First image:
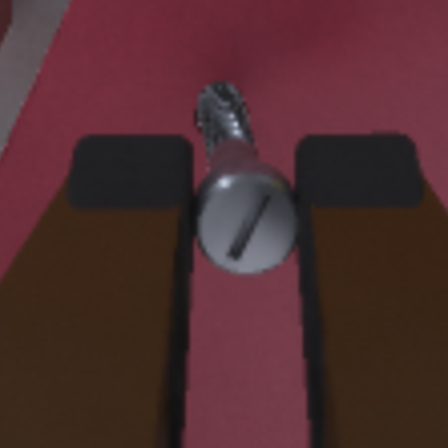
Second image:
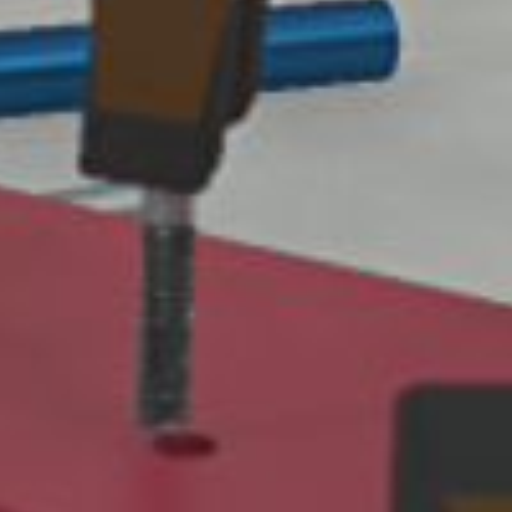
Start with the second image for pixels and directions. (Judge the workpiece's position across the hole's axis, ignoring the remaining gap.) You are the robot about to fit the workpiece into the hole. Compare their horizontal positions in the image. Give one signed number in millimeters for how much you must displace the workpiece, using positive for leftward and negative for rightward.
-1.7 mm

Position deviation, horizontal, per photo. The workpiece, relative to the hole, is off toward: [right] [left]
Left

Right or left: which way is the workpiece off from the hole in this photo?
It's off to the left.

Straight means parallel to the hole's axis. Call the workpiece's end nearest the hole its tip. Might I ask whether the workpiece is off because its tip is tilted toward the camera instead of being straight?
Yes

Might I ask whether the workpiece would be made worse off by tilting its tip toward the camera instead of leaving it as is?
Yes
